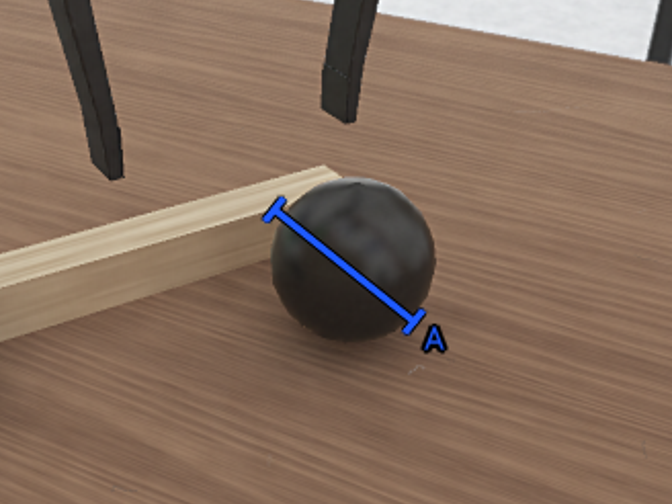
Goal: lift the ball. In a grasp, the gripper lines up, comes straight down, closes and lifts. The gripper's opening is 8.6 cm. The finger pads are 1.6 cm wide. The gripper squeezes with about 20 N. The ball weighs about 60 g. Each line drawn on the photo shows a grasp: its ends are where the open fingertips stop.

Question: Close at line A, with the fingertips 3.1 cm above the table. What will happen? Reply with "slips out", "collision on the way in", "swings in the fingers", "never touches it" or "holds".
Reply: holds
